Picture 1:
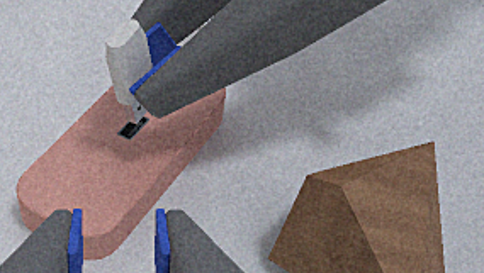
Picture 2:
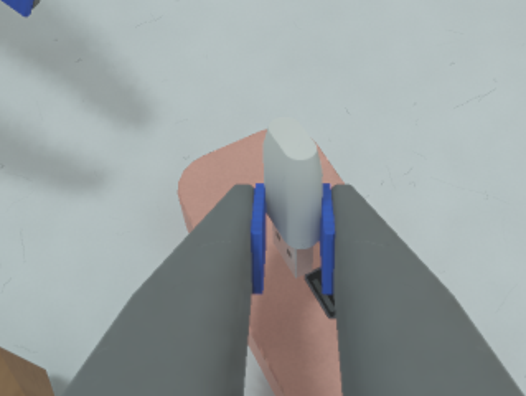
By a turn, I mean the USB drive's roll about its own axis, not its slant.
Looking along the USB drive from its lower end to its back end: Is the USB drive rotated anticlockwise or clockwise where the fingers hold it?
Clockwise
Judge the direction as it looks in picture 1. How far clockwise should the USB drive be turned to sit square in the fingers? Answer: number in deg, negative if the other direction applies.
27
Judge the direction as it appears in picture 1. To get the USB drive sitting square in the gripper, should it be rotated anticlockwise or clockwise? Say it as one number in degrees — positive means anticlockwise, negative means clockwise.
-27
